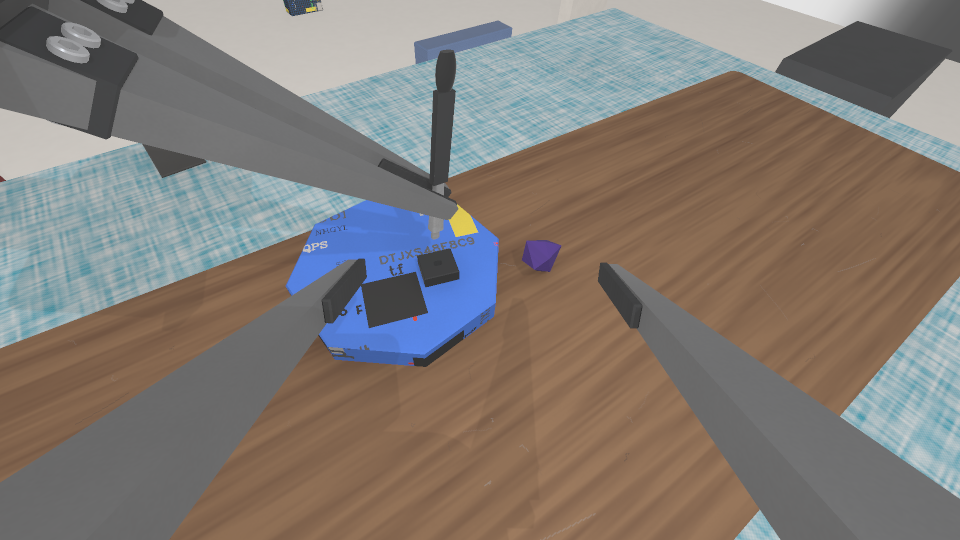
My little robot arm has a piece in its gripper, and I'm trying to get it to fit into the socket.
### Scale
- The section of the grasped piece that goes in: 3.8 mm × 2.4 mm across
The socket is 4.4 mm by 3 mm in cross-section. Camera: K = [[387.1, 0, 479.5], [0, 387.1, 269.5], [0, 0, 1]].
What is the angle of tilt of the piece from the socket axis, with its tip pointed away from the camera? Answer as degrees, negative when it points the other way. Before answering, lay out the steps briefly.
If it were straight, the piece would be seen about 43° from end-on
It's seen about 48° from end-on
Its upper end leans 48 - 43 = 5° farther from the camera, so its tip points closer to the camera
Final answer: -5
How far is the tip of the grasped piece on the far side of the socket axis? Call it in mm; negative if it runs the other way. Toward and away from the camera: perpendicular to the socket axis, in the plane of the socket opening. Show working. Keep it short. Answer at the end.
Tip at (435, 237), socket at (437, 263)
Gap along the axis ≈ 16.5 mm
Pushed straight in, it lands at (436, 261)
Its miss has a component of 2.0 px farther from the camera
Scale that way ≈ 1.63 px/mm
Offset = 2.0 / 1.63 = 1.2 mm
Final answer: 1.2
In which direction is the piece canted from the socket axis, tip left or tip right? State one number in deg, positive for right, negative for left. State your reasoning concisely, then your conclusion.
Tip at (435, 237)
50 mm back along its center line: (442, 130)
If it were straight, that would be at (428, 135)
The difference has a component of 14.5 px right
At about 2.93 px/mm, that's 14.5 / 2.93 = 4.9 mm
Its upper end leans asin(4.9 / 50) = 6° that way, so its tip points left
Final answer: -6
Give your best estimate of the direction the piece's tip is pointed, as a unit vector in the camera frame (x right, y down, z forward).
[-0.13, 0.68, 0.72]
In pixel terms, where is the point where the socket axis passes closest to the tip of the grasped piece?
(436, 239)
